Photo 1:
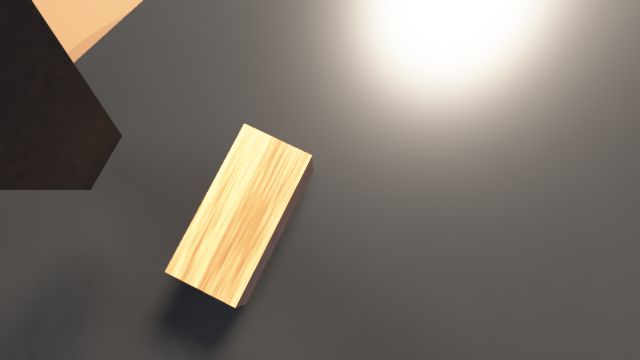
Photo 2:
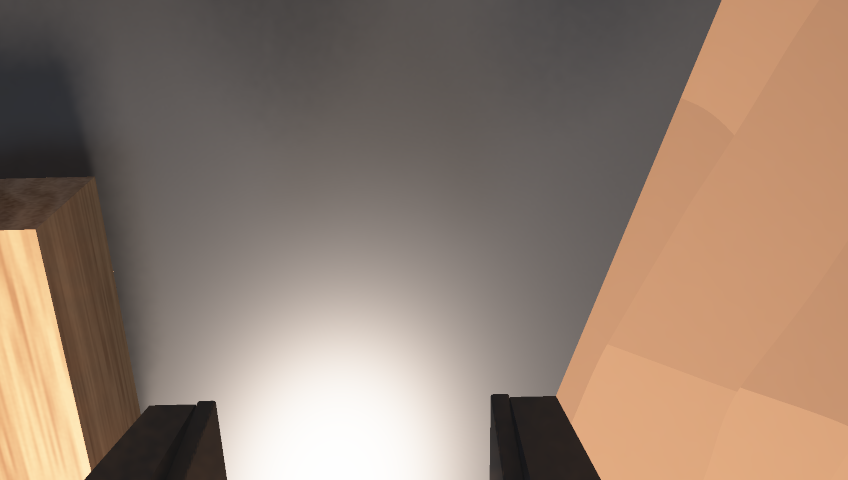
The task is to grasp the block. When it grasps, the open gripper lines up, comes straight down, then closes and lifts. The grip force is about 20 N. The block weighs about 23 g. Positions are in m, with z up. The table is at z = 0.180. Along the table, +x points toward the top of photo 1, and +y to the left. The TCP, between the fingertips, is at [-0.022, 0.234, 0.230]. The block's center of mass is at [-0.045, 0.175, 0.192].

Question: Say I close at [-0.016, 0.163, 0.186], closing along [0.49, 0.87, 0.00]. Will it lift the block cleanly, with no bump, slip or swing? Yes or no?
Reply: Yes
